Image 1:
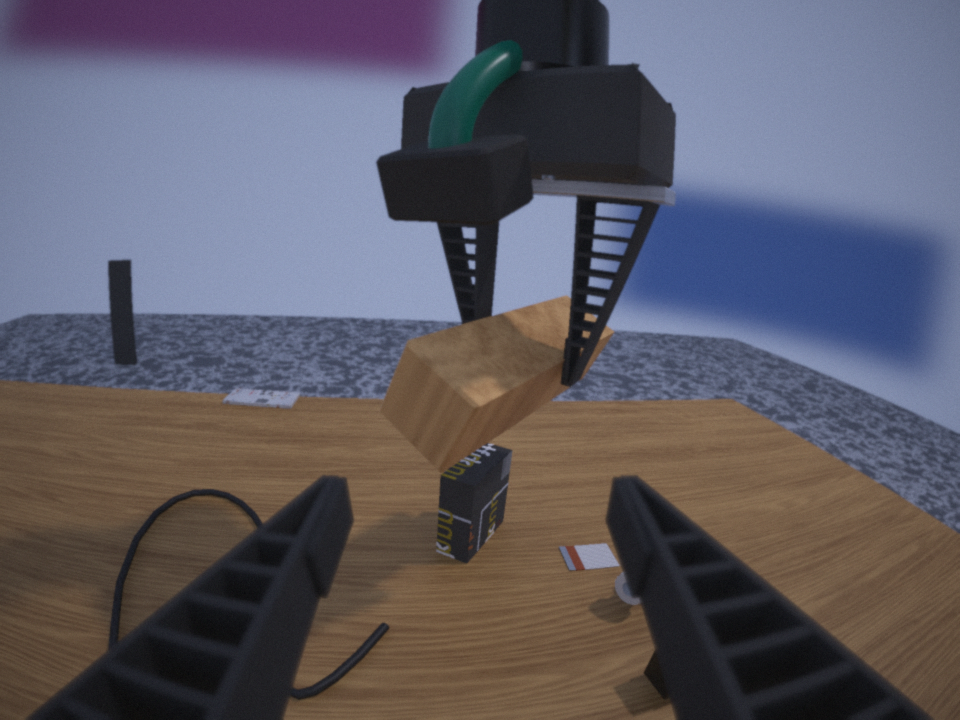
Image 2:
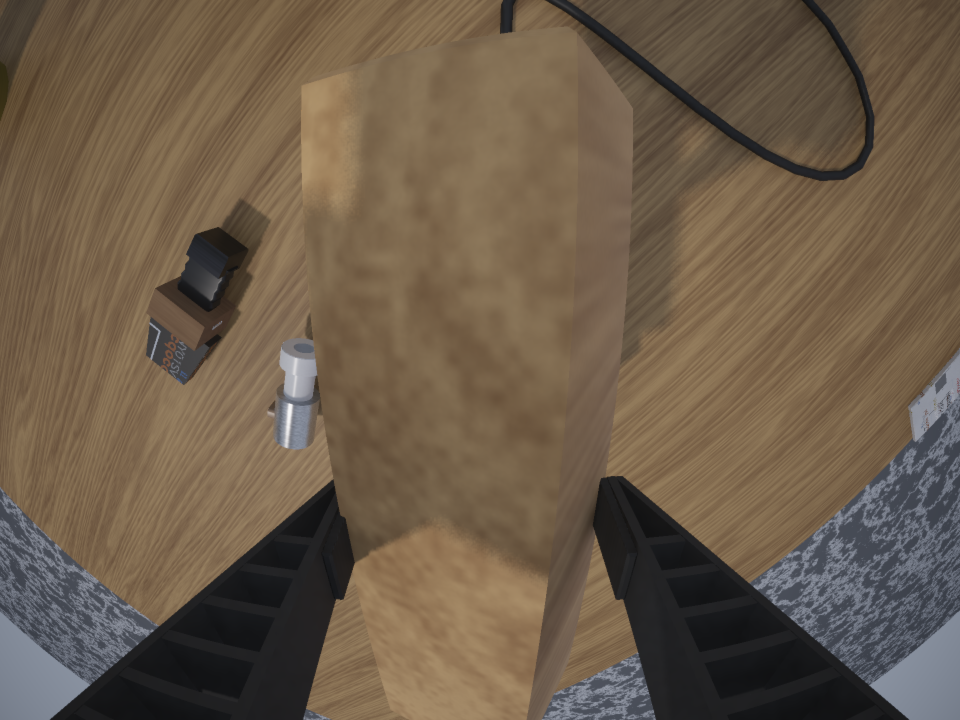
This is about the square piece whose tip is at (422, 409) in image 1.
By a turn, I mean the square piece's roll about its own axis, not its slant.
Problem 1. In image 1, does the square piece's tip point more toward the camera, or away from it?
toward

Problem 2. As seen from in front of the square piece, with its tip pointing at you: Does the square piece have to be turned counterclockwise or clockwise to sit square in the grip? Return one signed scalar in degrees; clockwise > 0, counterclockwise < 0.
-26

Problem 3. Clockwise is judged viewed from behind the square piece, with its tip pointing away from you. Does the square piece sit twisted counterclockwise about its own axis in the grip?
yes

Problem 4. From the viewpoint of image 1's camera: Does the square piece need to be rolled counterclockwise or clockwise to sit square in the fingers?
counterclockwise

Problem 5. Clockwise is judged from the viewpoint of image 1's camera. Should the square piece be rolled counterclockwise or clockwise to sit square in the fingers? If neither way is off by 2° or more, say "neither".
counterclockwise
